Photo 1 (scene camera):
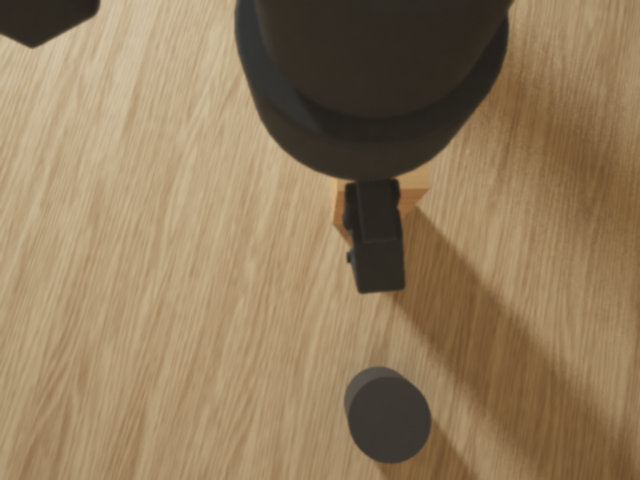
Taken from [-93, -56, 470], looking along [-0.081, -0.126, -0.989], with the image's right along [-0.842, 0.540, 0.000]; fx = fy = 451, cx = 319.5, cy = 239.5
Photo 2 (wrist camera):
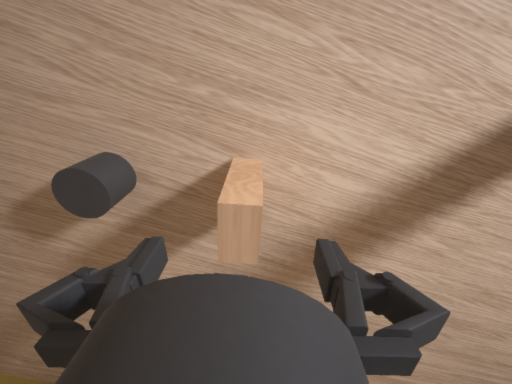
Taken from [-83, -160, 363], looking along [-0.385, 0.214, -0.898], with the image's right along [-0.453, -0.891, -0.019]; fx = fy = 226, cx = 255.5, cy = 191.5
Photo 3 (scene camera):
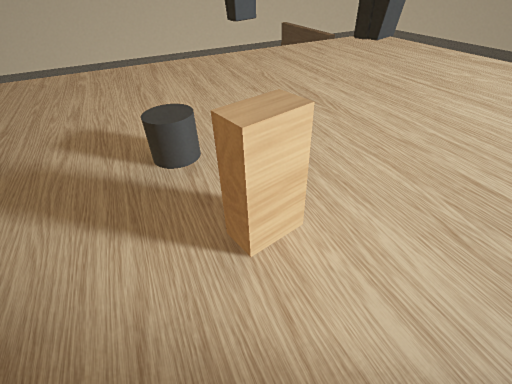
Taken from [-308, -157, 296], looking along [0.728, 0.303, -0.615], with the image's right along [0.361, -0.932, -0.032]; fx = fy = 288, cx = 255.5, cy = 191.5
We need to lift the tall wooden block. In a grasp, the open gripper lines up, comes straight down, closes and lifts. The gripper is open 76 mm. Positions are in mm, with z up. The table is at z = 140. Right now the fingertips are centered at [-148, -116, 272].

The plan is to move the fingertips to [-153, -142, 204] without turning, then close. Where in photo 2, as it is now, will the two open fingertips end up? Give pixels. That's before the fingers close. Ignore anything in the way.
[231, 182] and [330, 183]

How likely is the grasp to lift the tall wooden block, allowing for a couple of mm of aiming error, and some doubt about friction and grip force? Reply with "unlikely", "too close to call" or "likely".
unlikely

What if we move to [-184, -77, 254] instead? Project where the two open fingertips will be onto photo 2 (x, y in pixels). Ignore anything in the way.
[162, 287] and [273, 289]

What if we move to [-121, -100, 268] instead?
[112, 216] and [264, 218]
